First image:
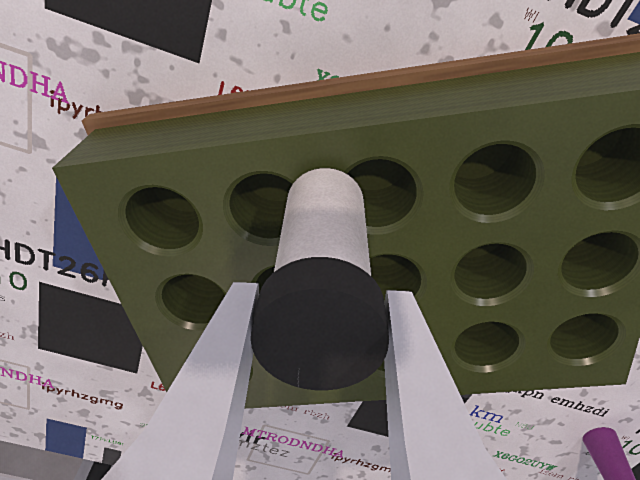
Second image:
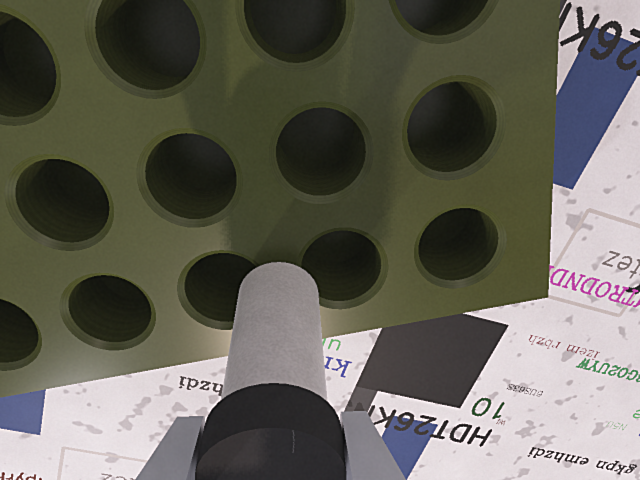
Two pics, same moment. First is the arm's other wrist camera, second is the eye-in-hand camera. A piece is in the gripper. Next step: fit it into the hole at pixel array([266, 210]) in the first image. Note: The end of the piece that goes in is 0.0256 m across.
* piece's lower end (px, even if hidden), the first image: [325, 202]
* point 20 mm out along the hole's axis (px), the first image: [257, 242]
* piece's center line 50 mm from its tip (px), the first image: [321, 295]
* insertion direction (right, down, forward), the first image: [0.04, -0.57, 0.82]
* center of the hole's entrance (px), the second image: [341, 270]
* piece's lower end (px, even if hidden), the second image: [278, 294]
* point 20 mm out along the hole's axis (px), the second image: [349, 303]
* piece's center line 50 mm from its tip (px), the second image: [274, 415]
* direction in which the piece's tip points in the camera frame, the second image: [-0.05, -0.47, 0.88]
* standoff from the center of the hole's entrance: 4 mm
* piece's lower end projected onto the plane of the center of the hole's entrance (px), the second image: [279, 288]
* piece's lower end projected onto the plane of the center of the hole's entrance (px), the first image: [325, 196]
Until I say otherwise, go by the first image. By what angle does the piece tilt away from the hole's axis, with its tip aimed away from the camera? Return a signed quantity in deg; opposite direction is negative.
+2
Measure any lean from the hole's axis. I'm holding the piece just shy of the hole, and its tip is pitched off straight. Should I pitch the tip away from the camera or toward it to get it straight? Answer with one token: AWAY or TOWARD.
TOWARD
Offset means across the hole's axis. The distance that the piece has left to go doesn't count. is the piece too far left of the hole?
no
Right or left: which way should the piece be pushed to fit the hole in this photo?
It should be pushed to the left.
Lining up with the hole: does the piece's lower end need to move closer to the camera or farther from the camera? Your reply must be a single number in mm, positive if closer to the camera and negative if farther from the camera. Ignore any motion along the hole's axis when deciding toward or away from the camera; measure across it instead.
-9
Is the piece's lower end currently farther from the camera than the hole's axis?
no
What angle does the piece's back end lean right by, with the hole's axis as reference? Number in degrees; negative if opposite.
0
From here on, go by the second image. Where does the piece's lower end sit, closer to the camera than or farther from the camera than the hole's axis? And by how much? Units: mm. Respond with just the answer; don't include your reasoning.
farther, 5 mm
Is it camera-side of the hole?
No.
